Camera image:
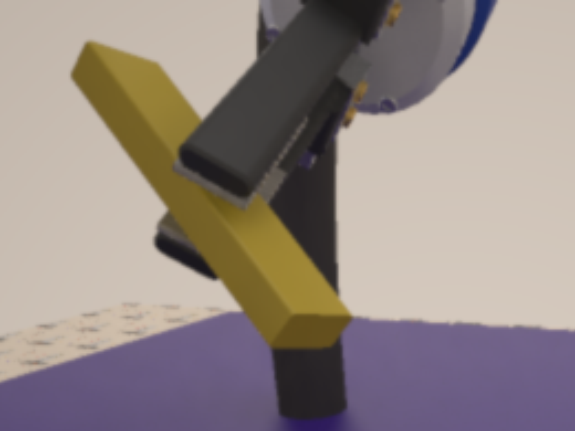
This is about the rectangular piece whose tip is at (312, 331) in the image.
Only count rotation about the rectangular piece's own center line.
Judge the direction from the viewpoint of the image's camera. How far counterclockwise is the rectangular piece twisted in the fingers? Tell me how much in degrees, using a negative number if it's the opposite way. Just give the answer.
-16
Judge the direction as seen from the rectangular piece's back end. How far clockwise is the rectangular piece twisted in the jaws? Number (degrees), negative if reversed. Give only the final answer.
-16
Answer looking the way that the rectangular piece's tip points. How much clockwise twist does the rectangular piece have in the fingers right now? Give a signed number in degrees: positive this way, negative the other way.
-16
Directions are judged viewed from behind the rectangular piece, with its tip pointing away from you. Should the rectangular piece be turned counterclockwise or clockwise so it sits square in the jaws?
clockwise
